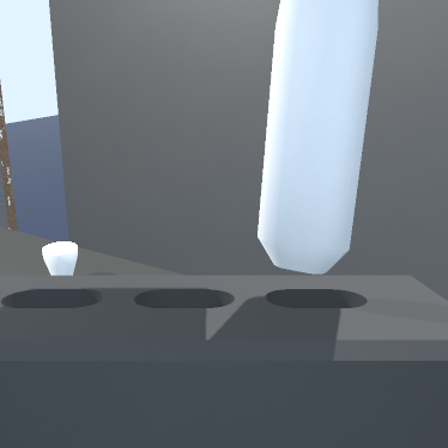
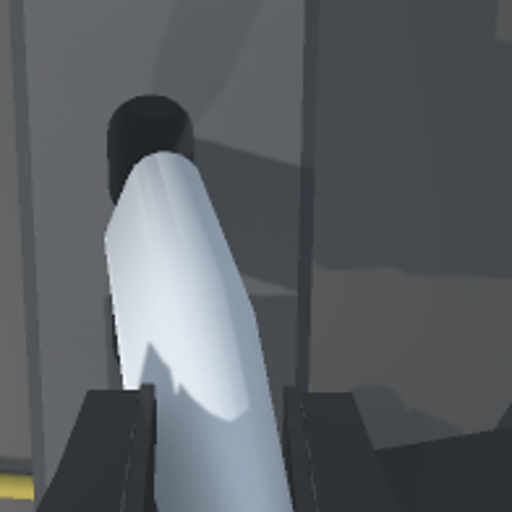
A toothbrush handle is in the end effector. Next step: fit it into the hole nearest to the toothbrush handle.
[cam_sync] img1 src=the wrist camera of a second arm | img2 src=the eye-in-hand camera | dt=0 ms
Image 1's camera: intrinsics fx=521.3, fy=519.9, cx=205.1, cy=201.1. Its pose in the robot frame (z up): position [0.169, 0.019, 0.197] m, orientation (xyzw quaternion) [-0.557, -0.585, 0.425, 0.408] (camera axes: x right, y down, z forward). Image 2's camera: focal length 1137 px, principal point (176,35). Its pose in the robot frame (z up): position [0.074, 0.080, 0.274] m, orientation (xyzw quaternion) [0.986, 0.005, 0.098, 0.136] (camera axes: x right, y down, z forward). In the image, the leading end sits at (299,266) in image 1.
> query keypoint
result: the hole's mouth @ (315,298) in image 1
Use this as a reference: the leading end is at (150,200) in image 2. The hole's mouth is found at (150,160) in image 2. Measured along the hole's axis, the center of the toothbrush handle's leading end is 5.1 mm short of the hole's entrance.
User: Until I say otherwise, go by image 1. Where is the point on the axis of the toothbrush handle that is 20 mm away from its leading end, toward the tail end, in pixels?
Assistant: (313,137)
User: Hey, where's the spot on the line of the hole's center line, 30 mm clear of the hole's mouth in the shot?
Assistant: (320,103)
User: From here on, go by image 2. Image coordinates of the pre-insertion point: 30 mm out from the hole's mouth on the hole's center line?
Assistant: (146,293)
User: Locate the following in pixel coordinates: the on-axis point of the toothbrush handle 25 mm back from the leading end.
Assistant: (175,302)
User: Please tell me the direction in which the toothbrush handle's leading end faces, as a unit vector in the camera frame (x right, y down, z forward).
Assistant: [-0.11, -0.22, 0.97]
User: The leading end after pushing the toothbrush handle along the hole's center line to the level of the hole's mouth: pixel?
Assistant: (150,181)
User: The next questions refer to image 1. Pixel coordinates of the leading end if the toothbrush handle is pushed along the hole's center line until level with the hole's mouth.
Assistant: (299,298)
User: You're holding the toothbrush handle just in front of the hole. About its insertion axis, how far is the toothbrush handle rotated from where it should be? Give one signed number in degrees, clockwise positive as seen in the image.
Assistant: +23°
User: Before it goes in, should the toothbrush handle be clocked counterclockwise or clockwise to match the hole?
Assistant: counterclockwise
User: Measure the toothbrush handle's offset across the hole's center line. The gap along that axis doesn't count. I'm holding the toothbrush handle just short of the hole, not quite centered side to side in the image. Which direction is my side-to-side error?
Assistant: Leftward.
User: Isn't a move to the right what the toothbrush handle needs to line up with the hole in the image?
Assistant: Yes
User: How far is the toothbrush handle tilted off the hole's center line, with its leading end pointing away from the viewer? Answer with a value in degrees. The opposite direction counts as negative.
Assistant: 5
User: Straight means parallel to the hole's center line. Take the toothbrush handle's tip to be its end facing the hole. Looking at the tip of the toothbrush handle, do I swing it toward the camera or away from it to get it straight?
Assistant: Toward
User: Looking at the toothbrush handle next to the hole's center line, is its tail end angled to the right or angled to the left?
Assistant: right
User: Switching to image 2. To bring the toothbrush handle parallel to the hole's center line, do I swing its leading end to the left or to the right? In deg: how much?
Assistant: right, 6 degrees
